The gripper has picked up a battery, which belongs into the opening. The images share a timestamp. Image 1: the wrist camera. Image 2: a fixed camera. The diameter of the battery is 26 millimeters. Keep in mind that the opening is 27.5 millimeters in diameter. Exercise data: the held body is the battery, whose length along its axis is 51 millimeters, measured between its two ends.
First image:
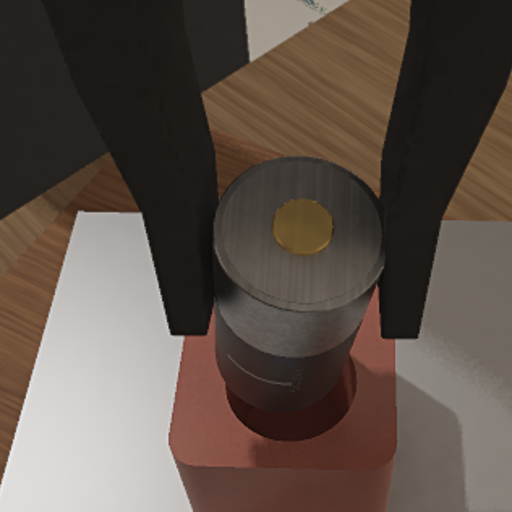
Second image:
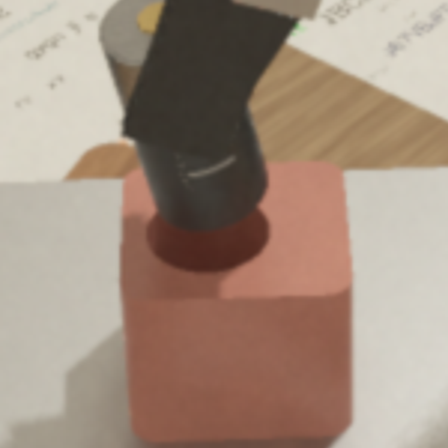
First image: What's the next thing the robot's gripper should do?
Tilt the battery's rear end 5° to the left and 11° further from the camera, pivoting on its tip. Shift the battery 1.6 mm to the right and 1.3 mm nearer to the camera. Then slide it straight in.
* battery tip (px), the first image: (280, 348)
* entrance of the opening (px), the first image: (291, 380)
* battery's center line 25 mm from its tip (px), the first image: (290, 298)
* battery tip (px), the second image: (211, 188)
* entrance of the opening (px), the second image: (208, 231)
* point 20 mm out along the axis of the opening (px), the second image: (204, 160)
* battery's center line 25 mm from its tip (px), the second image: (186, 107)
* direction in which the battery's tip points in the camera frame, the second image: [0.22, 0.75, 0.62]
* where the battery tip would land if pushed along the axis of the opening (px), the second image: (213, 226)
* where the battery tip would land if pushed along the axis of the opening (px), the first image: (283, 375)
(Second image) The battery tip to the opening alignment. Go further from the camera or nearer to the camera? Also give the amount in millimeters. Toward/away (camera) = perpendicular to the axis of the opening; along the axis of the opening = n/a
nearer, 1.7 mm
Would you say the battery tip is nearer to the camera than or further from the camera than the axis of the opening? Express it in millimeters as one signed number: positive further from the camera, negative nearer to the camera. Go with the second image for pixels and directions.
1.7
